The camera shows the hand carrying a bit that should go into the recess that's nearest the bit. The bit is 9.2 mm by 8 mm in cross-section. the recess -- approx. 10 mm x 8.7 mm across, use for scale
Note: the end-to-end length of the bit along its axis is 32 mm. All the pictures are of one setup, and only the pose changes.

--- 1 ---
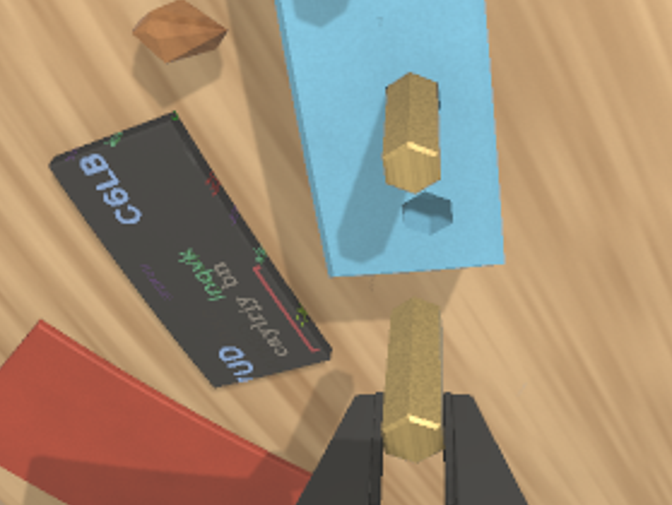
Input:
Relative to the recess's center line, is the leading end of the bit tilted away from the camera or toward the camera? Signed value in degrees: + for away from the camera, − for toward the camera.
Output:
11

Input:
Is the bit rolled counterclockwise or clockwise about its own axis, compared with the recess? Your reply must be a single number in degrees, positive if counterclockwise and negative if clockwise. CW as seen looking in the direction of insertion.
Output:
1

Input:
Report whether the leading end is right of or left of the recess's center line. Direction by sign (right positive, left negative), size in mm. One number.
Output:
-1.7

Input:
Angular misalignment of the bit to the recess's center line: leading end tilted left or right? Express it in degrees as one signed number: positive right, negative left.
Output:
1

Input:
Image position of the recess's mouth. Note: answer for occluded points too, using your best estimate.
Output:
[427, 213]

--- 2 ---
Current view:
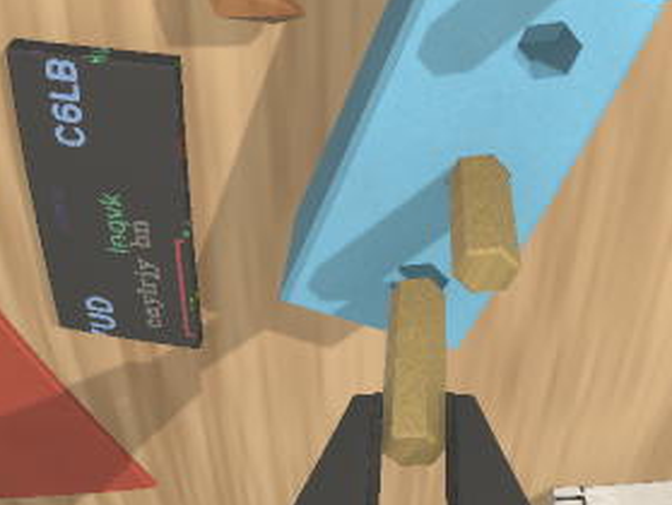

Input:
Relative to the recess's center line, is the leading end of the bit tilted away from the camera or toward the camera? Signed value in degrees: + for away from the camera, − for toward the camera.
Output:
0

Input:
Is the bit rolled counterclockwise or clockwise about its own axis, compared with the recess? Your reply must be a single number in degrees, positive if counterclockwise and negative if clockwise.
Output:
0

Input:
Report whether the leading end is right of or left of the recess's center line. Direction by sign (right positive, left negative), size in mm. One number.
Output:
-0.3

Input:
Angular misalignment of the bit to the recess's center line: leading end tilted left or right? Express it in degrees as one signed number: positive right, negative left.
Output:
1

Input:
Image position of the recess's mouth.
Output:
[419, 283]

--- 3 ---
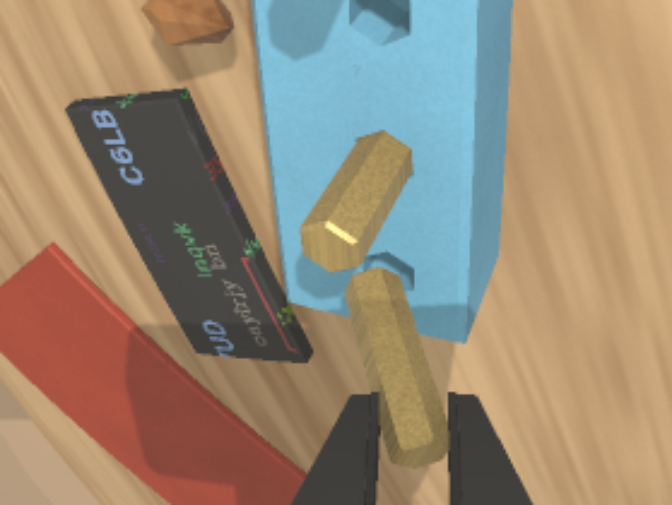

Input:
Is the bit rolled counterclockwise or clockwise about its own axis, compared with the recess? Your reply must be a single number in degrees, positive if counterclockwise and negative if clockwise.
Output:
-19

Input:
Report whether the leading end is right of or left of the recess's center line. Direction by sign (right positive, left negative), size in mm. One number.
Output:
-1.7

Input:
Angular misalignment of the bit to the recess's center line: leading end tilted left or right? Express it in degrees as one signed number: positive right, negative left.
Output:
-33

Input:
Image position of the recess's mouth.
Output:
[388, 273]

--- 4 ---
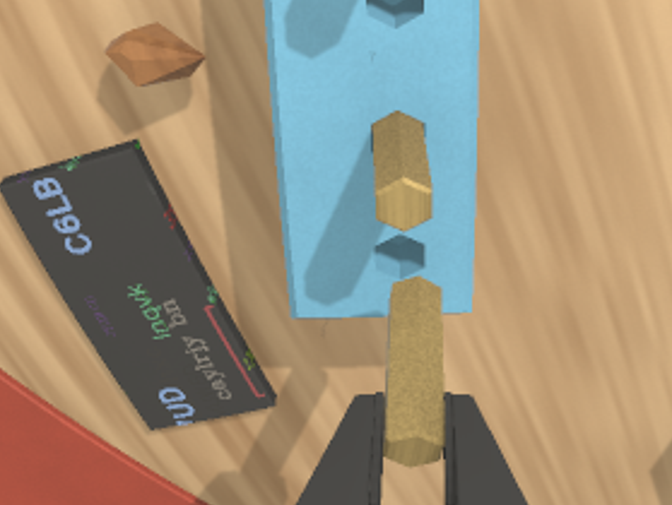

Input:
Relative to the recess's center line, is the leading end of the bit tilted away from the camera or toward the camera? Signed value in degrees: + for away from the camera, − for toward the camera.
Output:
-6

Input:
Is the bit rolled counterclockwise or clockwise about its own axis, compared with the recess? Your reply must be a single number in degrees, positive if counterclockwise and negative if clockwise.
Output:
-8

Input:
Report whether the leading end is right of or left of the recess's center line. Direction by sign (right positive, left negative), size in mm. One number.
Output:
1.9

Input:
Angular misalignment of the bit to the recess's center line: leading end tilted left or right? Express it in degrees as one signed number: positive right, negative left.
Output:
4

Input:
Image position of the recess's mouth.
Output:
[400, 257]

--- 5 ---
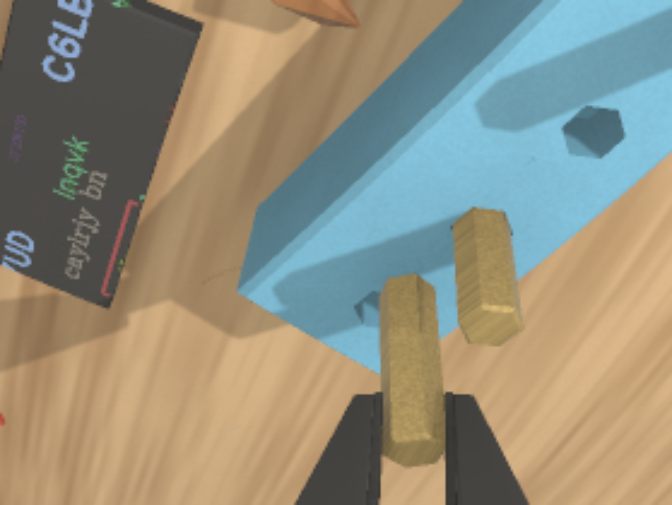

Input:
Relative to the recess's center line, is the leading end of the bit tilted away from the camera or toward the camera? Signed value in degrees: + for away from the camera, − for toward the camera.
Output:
-2

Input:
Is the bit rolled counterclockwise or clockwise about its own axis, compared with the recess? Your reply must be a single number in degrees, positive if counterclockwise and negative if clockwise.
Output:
23

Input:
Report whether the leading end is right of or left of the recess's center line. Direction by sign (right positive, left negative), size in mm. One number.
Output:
3.8

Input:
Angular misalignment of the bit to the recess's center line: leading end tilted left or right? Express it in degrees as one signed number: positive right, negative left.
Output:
-3

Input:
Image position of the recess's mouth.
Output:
[383, 311]

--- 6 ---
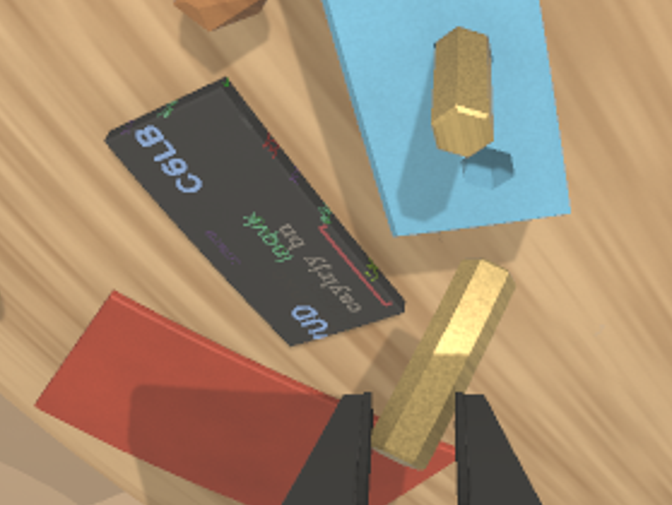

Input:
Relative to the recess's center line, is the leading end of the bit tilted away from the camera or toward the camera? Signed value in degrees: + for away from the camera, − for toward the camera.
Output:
-23

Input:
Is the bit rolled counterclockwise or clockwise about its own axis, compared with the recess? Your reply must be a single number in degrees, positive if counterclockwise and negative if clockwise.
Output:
3

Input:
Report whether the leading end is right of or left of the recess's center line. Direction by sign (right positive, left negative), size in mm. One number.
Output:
0.1

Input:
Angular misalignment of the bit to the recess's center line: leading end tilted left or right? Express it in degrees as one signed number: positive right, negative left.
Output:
25

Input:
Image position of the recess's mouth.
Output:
[487, 168]

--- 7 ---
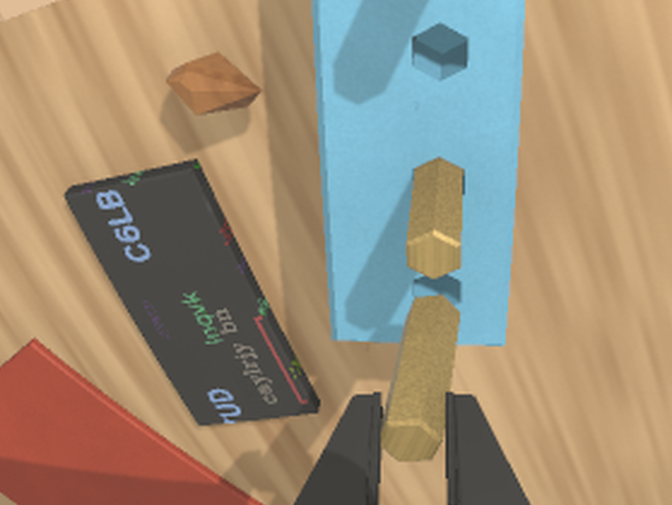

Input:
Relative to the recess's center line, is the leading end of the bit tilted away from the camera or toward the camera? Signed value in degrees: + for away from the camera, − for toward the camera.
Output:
5

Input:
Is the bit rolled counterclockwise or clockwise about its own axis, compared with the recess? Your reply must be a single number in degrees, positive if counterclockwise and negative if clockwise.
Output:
-19

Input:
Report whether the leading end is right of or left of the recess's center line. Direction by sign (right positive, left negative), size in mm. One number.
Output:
-0.4

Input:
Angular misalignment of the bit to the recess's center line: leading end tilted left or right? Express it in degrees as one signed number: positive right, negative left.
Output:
4

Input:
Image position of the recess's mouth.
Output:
[437, 291]

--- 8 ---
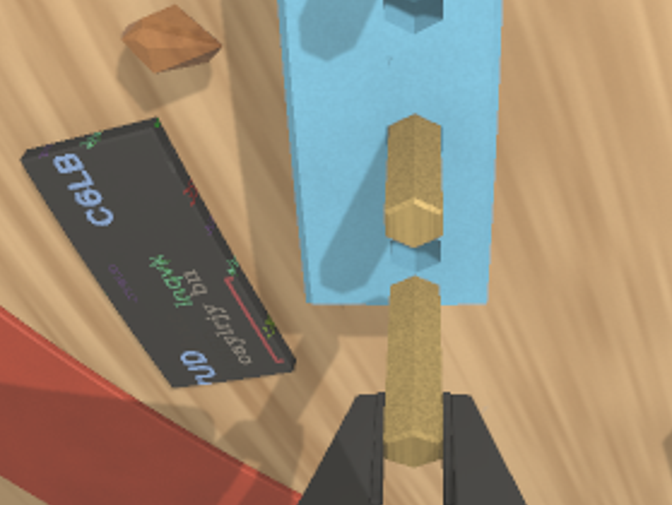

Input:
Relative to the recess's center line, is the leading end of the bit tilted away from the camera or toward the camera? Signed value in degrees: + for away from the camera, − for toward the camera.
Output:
0

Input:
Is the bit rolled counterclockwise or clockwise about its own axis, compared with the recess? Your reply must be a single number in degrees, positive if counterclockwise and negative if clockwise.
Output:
0

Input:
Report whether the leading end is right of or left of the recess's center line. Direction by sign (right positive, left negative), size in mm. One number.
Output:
0.0

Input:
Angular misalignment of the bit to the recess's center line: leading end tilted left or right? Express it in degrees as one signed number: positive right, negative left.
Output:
0

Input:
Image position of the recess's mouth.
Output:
[415, 252]
